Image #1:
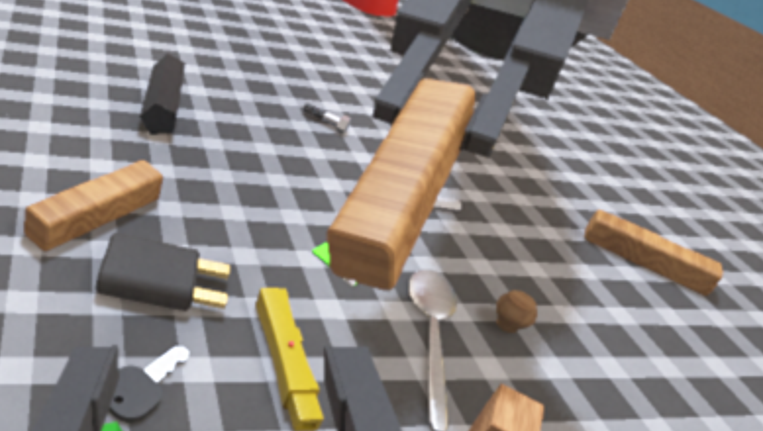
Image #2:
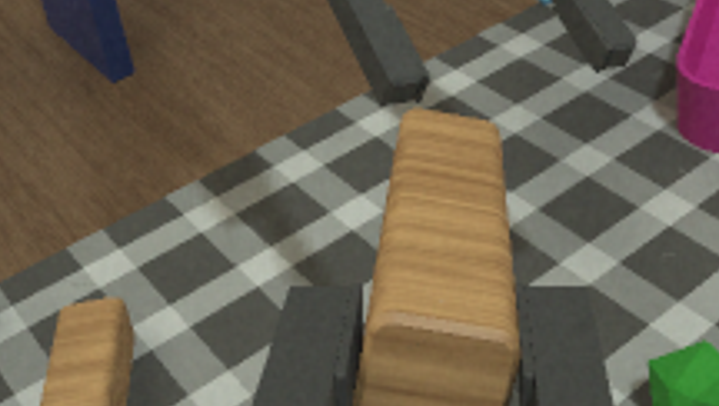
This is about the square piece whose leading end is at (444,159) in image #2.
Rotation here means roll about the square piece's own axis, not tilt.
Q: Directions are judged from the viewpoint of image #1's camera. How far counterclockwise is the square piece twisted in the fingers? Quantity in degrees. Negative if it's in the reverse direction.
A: 11

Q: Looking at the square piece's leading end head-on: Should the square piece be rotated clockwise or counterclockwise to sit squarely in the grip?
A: Clockwise

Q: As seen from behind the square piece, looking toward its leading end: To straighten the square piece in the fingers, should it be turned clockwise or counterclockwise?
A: Counterclockwise
